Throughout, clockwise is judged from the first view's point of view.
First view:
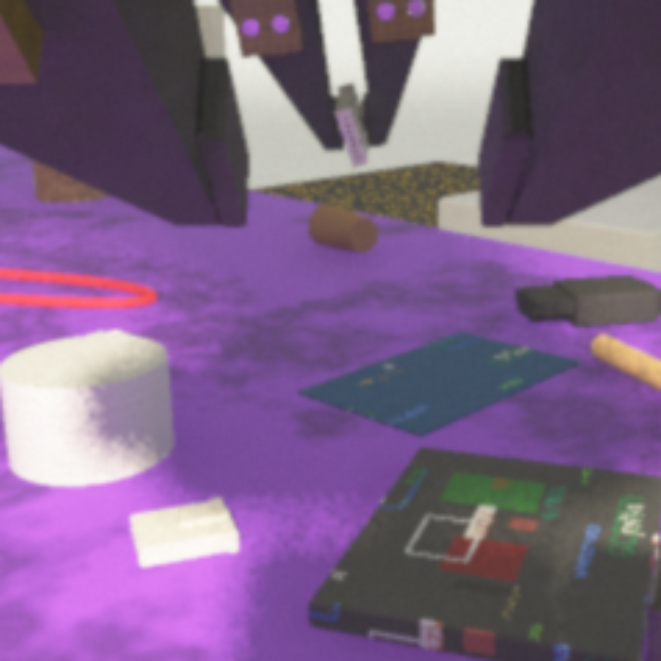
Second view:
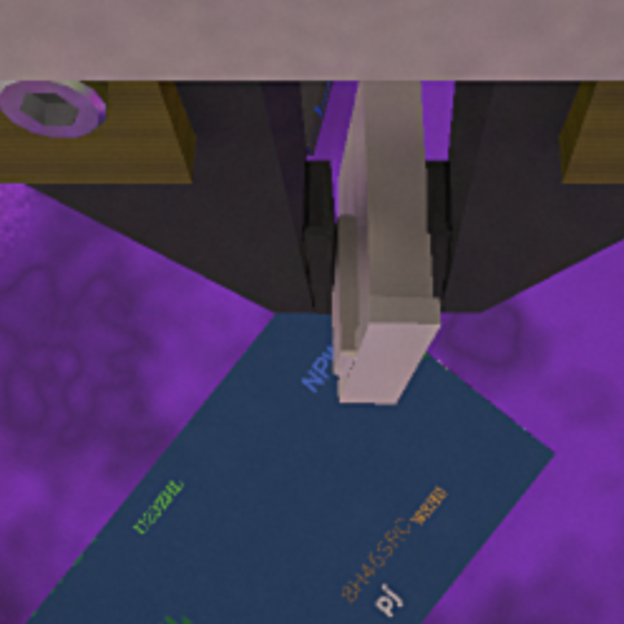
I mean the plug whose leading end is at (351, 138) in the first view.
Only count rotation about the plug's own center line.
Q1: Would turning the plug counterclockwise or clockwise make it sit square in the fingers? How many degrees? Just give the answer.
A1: clockwise, 8.7 deg

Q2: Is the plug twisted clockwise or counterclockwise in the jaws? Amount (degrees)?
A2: counterclockwise, 8.7 deg

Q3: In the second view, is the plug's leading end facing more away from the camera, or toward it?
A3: away
